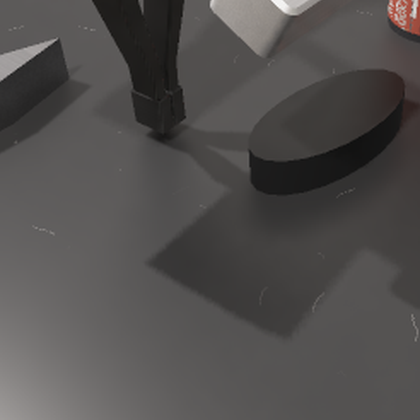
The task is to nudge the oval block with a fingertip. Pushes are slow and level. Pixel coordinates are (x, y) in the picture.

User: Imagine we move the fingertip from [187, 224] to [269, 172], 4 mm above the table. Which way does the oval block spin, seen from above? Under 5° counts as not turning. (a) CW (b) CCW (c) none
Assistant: c
